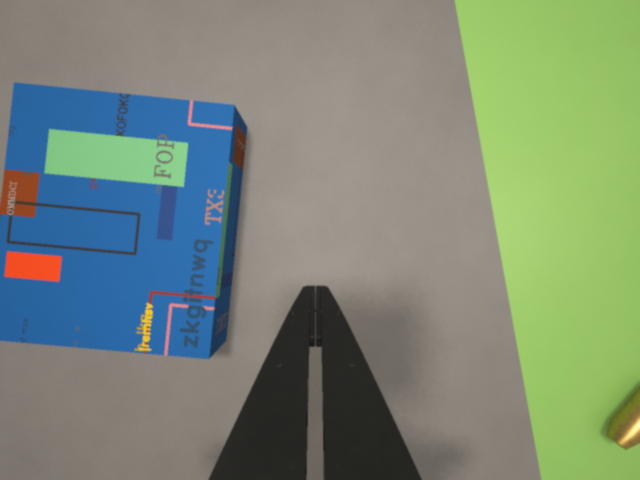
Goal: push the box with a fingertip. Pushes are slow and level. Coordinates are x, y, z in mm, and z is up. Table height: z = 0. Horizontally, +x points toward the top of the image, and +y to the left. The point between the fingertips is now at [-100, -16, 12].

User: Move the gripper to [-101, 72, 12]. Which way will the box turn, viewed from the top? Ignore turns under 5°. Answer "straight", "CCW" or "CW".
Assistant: CW
